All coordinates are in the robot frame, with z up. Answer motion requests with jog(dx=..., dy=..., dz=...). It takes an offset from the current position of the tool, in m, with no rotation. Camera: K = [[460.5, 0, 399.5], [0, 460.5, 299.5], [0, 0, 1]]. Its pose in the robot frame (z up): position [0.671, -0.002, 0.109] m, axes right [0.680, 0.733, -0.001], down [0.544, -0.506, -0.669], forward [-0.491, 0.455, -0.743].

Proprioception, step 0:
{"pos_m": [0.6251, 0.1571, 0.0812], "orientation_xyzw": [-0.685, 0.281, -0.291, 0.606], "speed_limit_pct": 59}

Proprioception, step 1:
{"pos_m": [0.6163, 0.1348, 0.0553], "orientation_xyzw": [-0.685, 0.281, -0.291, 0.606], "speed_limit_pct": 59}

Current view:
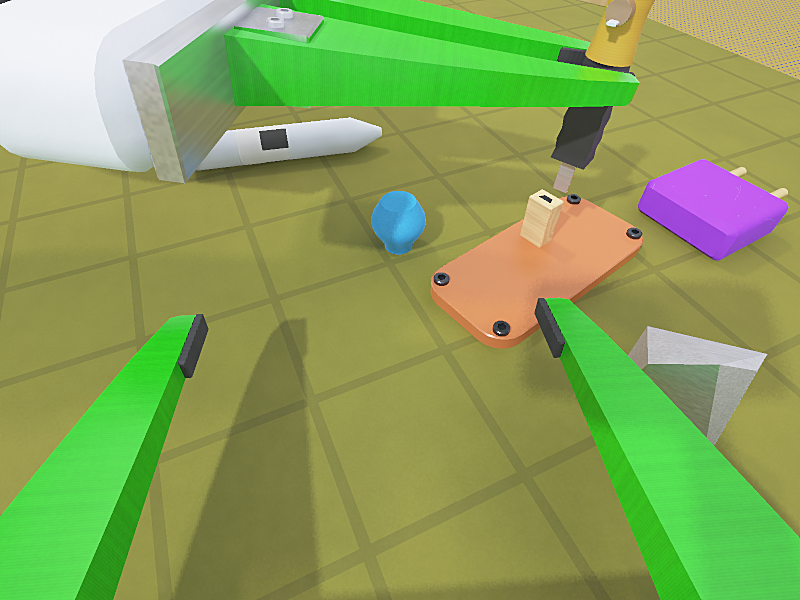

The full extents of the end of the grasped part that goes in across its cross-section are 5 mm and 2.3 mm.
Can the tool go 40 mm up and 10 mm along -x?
jog(dx=-0.0100, dy=0.0000, dz=0.0400)
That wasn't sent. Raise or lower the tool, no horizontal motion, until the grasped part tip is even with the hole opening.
jog(dx=0.0000, dy=0.0000, dz=-0.0096)
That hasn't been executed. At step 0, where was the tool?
[0.6251, 0.1571, 0.0812]
